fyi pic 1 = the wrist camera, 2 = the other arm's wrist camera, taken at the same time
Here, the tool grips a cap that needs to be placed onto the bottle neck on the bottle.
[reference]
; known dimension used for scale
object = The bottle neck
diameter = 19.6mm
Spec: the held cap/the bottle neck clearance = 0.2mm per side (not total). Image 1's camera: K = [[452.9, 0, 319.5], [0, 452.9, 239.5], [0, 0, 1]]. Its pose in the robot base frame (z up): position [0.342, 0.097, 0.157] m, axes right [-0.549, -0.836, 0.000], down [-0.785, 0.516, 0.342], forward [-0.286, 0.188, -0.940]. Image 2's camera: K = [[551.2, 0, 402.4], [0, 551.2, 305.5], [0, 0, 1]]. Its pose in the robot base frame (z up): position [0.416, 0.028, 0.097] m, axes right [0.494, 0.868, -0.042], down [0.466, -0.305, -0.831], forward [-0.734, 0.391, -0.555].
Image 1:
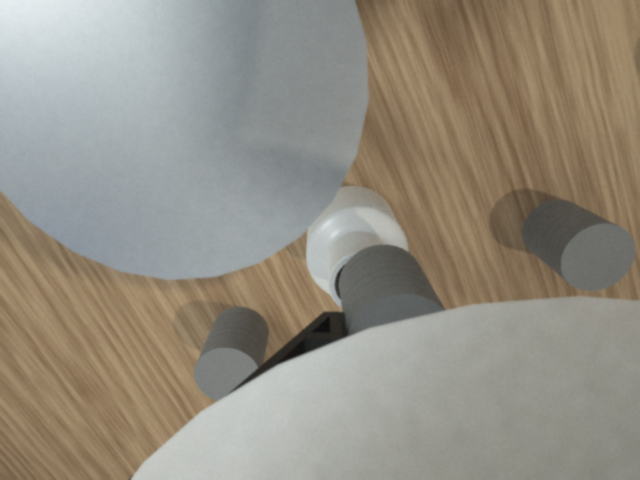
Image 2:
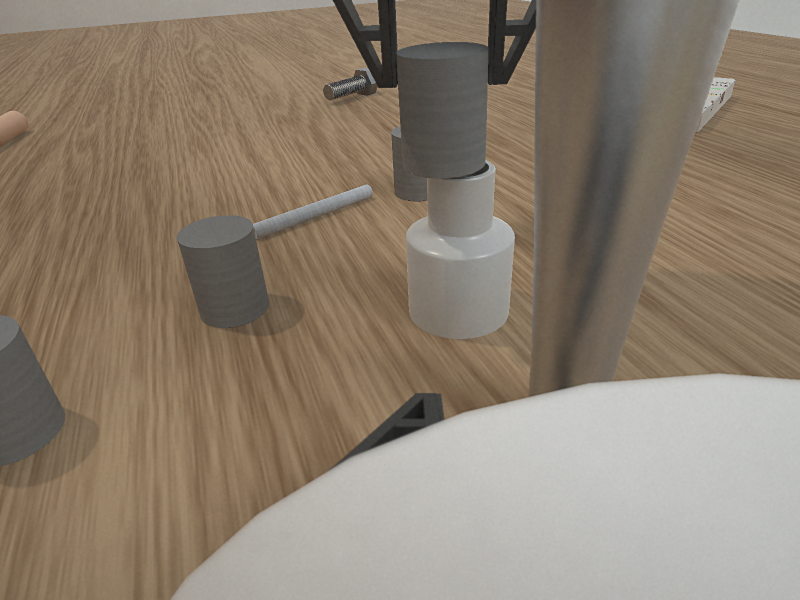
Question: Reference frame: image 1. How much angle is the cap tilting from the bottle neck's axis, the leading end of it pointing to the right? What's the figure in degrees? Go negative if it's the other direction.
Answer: -1
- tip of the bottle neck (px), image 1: [363, 284]
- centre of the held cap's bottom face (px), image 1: [381, 283]
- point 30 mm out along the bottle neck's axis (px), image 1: [375, 343]
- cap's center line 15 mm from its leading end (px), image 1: [389, 309]
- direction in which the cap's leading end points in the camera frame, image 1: [-0.02, -0.34, 0.94]
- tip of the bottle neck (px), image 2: [460, 167]
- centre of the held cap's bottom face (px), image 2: [443, 163]
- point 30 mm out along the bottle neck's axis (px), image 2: [462, 53]
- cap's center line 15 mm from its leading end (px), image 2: [443, 109]
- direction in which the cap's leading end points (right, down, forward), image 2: [0.06, 0.83, 0.56]
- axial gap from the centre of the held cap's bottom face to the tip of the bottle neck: 1.4 mm
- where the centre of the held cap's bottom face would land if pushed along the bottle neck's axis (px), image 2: [443, 168]
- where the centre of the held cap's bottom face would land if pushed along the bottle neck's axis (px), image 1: [380, 281]
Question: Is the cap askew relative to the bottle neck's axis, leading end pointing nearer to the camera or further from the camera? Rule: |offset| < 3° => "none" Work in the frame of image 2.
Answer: none
